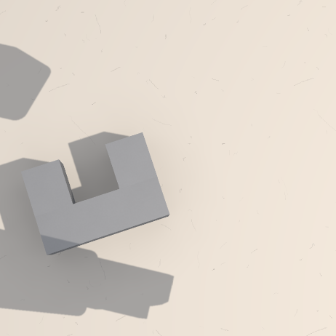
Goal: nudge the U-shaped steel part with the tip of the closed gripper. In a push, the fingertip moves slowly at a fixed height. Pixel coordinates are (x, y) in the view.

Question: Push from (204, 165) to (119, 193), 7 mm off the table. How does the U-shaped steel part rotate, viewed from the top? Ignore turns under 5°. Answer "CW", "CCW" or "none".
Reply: none

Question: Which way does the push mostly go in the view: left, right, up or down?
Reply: left
